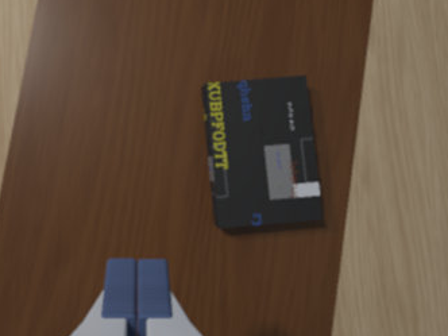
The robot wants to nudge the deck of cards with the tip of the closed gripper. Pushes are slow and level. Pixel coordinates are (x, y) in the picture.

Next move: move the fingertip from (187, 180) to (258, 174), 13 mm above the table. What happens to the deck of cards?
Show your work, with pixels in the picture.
In the picture, it goes mostly right.
The center of mass is at (259, 151).
The push's line passes below the center of mass.
Pushing right, below the center of mass, turns it counterclockwise.
Answer: It slides, and turns counterclockwise by about 20° (seen from above).
